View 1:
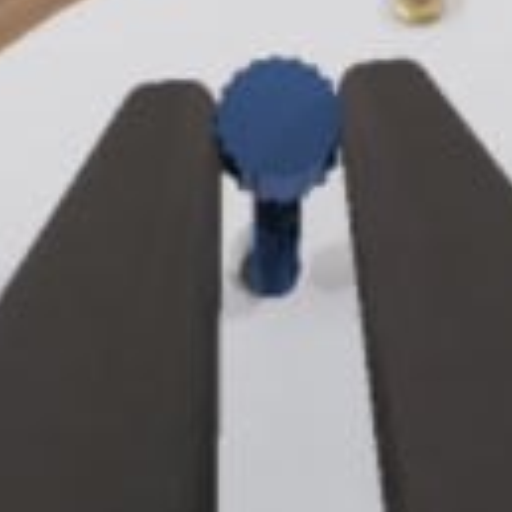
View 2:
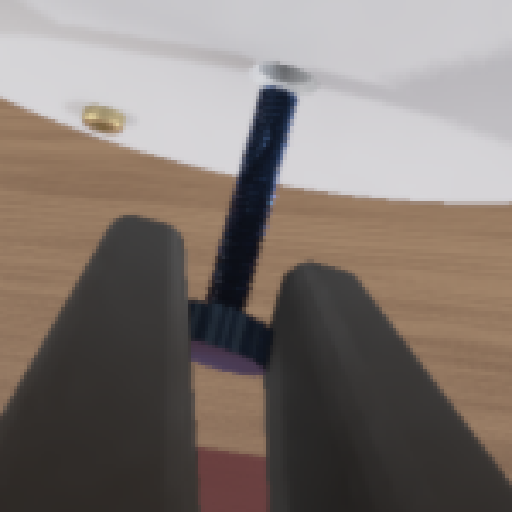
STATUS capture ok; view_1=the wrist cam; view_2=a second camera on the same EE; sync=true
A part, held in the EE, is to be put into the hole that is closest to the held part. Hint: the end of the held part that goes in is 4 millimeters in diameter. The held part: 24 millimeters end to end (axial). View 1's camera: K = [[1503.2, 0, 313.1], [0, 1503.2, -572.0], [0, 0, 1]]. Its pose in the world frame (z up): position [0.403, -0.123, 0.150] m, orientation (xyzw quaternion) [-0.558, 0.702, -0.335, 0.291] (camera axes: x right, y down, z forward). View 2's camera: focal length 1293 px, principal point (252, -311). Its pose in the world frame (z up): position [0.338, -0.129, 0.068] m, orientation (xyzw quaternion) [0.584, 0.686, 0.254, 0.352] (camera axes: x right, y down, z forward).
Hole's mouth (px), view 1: (269, 260)
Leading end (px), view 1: (275, 273)
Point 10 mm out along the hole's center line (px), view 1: (262, 203)
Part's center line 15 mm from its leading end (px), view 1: (277, 177)
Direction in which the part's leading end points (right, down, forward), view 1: [-0.03, 0.82, 0.58]
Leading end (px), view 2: (279, 94)
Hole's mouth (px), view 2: (284, 79)
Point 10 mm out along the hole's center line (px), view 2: (265, 180)
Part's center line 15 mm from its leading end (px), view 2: (238, 253)
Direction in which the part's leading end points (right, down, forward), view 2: [0.25, -0.76, 0.60]
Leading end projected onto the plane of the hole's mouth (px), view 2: (283, 69)
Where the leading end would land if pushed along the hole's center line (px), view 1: (277, 287)
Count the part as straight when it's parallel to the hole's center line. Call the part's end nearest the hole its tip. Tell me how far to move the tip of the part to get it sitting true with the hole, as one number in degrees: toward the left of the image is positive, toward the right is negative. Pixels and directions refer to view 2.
4°
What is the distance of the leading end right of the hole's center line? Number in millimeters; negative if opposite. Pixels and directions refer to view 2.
-0.2
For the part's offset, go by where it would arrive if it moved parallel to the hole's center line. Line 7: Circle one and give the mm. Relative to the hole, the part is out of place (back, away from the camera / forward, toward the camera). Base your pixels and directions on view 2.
Forward, toward the camera, 2.3 mm
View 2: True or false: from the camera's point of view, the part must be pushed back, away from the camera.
True
